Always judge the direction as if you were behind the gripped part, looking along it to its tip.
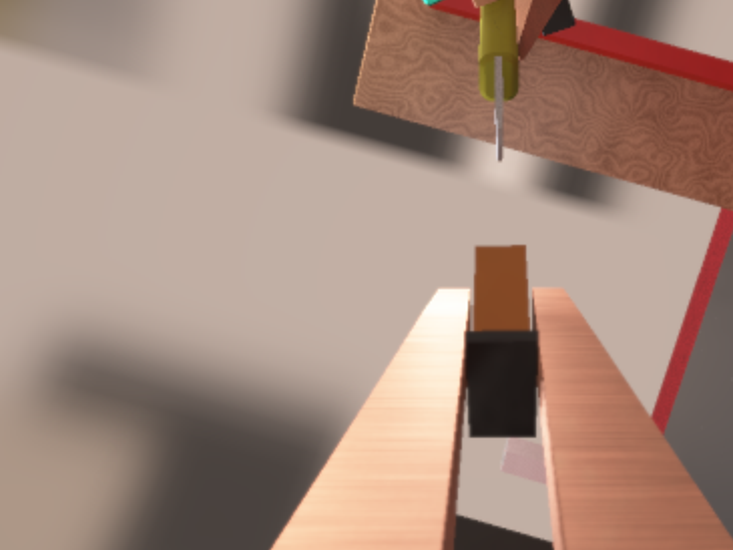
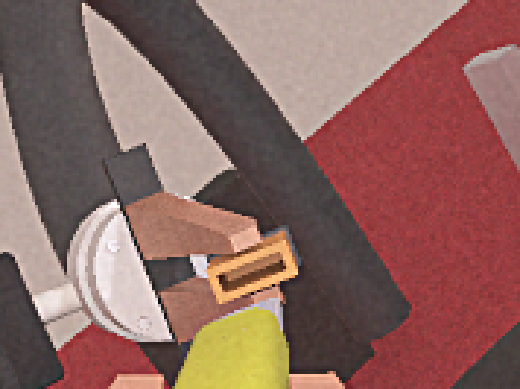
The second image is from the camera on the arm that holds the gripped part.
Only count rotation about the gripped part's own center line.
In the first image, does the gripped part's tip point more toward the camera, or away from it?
Toward
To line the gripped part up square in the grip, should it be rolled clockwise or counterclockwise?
Clockwise
